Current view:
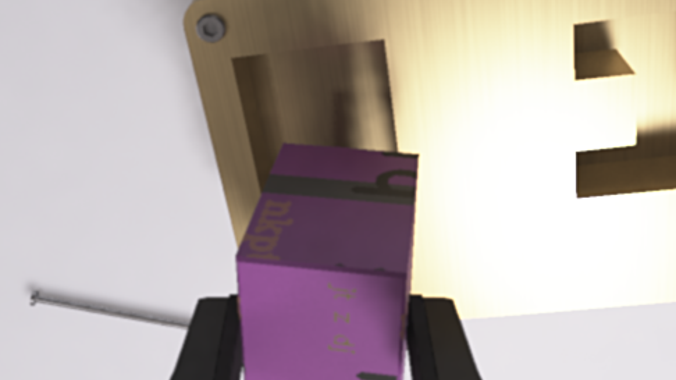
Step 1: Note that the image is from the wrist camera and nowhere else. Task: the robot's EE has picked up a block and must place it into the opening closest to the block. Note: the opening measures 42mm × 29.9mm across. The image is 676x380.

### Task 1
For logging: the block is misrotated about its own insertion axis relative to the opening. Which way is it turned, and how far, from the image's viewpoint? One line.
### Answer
clockwise 9 degrees
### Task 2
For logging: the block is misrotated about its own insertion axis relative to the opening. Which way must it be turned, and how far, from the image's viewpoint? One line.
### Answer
counterclockwise 9 degrees
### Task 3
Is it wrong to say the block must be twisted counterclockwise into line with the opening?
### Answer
No
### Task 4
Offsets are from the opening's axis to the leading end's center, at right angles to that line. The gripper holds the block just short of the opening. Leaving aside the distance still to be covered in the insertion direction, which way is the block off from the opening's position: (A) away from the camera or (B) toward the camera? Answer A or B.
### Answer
A
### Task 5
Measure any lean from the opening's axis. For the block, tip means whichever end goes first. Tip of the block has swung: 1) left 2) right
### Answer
2
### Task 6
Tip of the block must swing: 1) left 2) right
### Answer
1
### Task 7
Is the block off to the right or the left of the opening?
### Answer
It's off to the right.
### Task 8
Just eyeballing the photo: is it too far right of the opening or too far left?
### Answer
It's too far right.
